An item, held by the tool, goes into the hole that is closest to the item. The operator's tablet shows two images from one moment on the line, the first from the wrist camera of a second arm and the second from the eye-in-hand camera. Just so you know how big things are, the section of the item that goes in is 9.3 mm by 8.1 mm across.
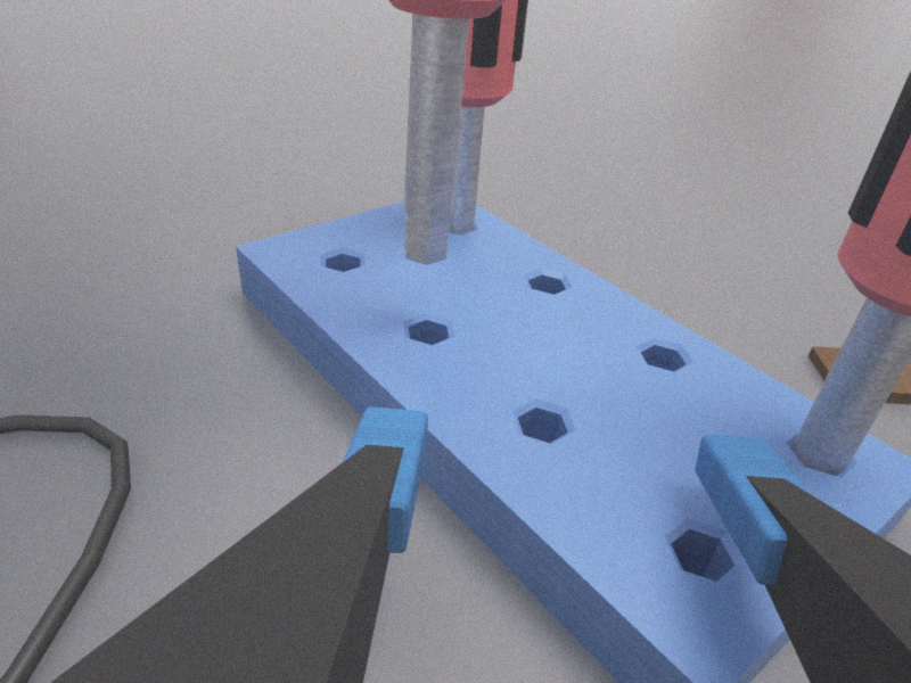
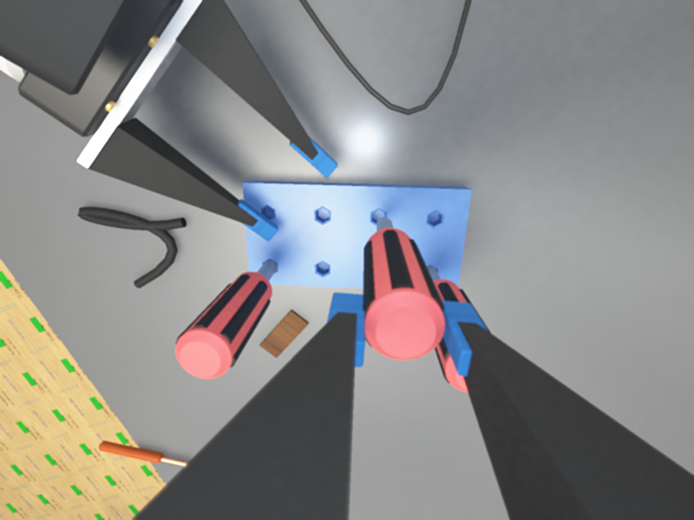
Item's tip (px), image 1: (424, 255)
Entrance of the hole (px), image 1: (428, 328)
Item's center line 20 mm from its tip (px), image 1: (431, 158)
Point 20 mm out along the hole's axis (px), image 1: (432, 244)
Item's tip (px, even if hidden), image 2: (384, 223)
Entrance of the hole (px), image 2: (378, 217)
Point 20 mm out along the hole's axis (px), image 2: (379, 224)
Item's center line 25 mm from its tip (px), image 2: (386, 236)
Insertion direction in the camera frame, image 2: [0.05, -0.33, 0.94]
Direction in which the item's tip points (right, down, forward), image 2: [0.05, -0.35, 0.93]
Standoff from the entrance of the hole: 16.4 mm
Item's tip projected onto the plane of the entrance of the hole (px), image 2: (382, 217)
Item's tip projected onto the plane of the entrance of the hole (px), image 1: (422, 322)
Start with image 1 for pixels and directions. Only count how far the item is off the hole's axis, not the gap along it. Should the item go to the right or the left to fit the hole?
It should go to the right.
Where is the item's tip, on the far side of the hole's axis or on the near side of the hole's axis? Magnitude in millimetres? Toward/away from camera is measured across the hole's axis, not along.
Far side, 2.1 mm
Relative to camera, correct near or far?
Near
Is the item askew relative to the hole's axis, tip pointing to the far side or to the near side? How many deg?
Near side, 1°
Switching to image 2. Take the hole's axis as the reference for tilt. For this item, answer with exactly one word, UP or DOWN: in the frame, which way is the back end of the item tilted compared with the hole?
DOWN
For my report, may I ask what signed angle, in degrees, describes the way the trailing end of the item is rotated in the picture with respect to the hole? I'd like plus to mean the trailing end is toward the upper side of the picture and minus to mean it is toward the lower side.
-2°
